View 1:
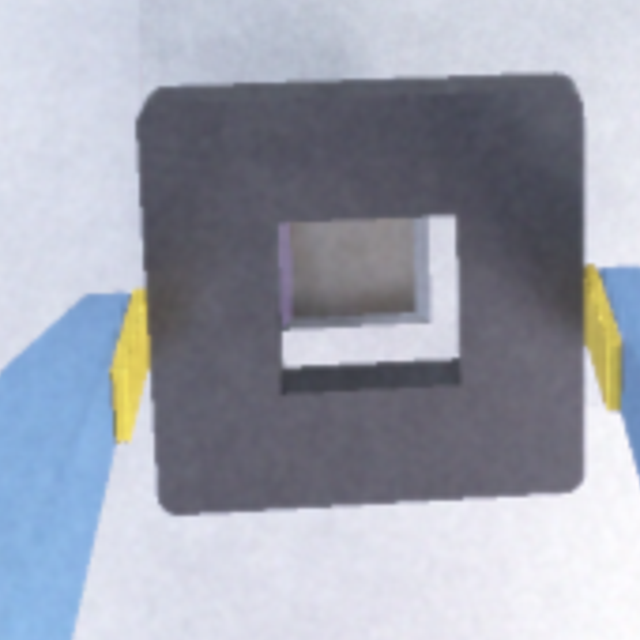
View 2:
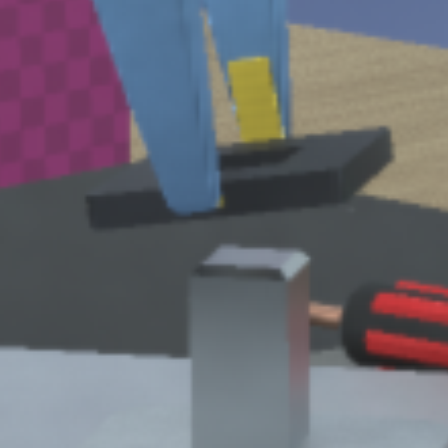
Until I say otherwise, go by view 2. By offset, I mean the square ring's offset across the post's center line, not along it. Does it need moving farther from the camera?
Yes.
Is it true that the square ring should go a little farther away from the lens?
Yes
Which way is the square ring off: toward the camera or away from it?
Toward the camera, 2 mm.
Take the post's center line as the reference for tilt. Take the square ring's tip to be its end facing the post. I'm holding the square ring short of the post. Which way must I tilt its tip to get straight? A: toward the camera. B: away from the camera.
B
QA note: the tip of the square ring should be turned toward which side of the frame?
Left
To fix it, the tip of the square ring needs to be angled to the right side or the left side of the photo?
It needs to be angled to the left side.
